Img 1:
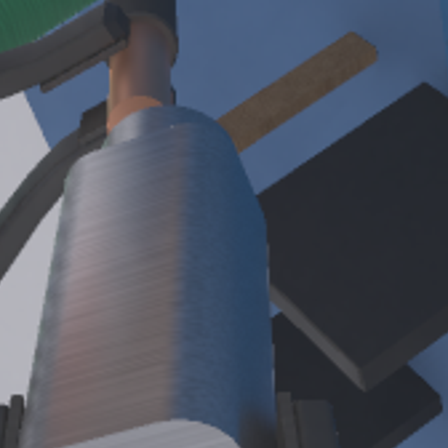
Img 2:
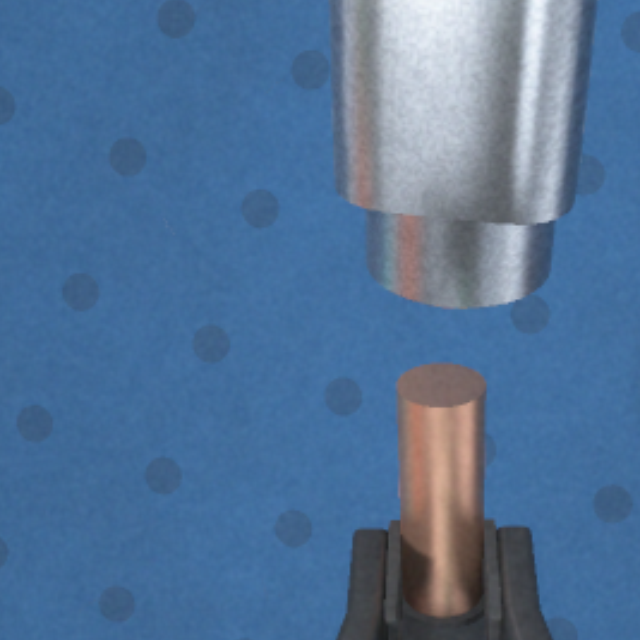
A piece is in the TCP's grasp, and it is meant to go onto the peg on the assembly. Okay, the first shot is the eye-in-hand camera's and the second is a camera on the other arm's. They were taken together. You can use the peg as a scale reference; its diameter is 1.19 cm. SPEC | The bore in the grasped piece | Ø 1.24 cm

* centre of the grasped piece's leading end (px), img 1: [169, 165]
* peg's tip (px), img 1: [140, 125]
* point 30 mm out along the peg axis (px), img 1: [140, 209]
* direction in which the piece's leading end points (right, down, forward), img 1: [0.04, -0.59, 0.81]
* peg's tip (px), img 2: [441, 384]
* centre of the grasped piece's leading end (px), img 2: [458, 262]
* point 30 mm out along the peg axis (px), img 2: [439, 164]
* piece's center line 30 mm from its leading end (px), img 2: [468, 26]
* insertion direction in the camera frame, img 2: [-0.01, 0.86, 0.51]
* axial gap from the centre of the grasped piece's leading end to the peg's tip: 15.5 mm
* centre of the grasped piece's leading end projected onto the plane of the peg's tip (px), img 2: [458, 368]
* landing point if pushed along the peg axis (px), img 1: [167, 124]
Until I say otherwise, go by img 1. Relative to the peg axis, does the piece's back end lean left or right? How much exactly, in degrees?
left, 3°
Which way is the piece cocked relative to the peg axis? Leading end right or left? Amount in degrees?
right, 3°
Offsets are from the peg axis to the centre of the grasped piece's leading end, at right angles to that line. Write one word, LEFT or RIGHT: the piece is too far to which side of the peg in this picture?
RIGHT
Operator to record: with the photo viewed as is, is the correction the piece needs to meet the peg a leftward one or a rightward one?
Leftward
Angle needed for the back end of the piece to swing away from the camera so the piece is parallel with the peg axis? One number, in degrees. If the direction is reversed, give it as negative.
-4
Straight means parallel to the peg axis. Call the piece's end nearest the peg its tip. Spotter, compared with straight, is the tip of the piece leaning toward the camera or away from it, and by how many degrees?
Toward the camera, 4°
